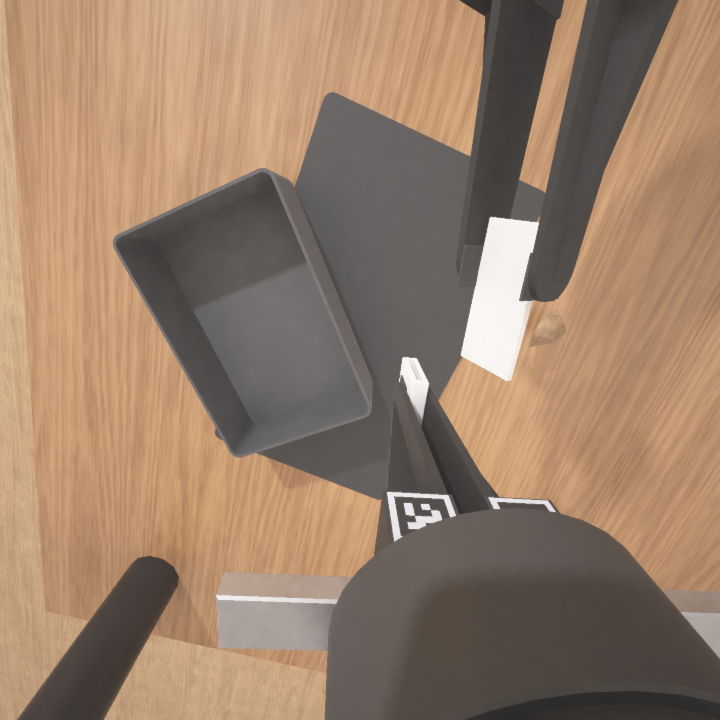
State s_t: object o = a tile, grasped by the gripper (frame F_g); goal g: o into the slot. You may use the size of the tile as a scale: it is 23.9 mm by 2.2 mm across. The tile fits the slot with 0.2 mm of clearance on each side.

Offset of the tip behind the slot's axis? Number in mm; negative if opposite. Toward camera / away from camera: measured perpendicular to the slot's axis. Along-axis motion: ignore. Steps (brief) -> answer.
Tip at [484, 367], slot at [414, 369]
Gap along the axis ≈ 10.7 mm
Pushed straight in, it lands at [478, 392]
Its miss has a component of 11.4 px toward the viewer
Scale that way ≈ 0.9 px/mm
Offset = 11.4 / 0.9 = 12.7 mm
=> -12.7
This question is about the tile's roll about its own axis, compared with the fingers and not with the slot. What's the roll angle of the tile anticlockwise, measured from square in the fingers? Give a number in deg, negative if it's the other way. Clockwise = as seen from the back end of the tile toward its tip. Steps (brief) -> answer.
Across its tip, its midline runs from [462, 355] to [508, 380]
Square in the fingers, that would run from [460, 356] to [511, 380]
So it's rolled about 7° clockwise
=> -7
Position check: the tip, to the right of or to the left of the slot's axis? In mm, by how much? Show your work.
Tip at [484, 367], slot at [414, 369]
Gap along the axis ≈ 10.7 mm
Pushed straight in, it lands at [478, 392]
Its miss has a component of 66.9 px to the right
Scale that way ≈ 2.48 px/mm
Offset = 66.9 / 2.48 = 27.0 mm
=> 27.0 mm right
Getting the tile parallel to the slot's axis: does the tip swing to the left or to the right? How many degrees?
1° right
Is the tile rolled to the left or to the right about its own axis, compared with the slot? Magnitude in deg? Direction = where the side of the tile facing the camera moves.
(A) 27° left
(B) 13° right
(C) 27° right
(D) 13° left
C
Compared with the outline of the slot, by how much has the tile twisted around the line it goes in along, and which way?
Anticlockwise, 27°.
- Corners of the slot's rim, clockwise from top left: [407, 358], [413, 359], [422, 380], [416, 380]
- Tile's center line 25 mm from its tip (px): [499, 303]
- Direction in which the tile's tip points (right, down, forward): [-0.09, 0.92, 0.39]
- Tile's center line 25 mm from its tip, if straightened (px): [498, 302]
